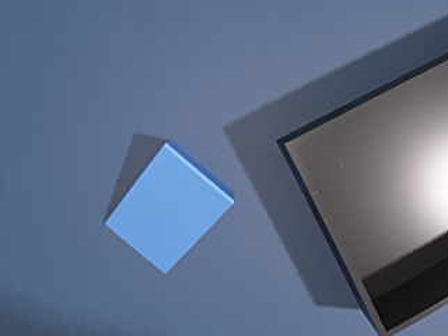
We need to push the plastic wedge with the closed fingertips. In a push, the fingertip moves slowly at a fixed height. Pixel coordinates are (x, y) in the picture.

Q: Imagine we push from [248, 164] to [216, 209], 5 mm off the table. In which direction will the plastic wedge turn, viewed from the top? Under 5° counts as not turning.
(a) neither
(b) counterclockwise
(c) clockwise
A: c
